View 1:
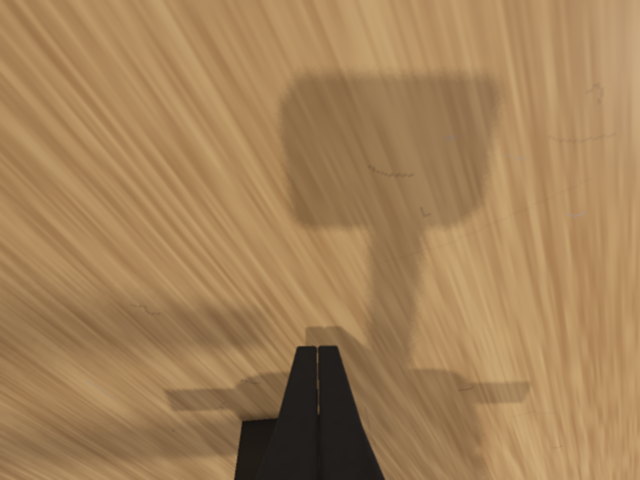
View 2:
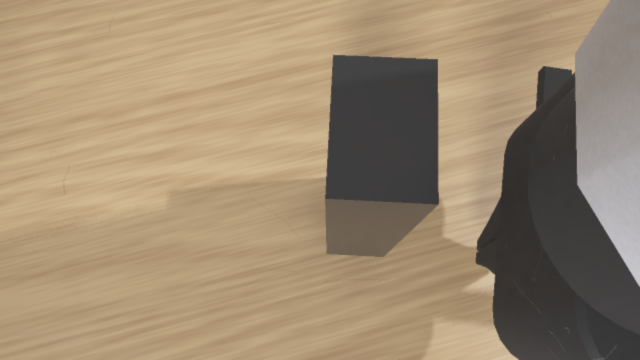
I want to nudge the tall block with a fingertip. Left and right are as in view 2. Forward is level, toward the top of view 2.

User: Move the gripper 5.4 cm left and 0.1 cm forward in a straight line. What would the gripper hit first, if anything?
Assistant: The tall block
